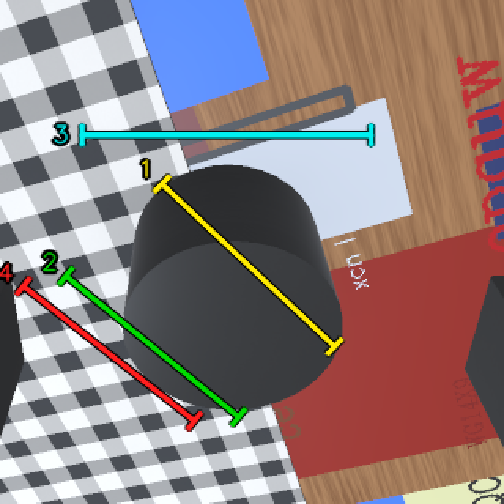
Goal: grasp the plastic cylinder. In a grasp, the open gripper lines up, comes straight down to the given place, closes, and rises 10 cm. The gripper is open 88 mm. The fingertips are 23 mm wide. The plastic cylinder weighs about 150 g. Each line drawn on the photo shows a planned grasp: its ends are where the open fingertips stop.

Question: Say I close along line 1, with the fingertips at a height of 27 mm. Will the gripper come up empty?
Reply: No.
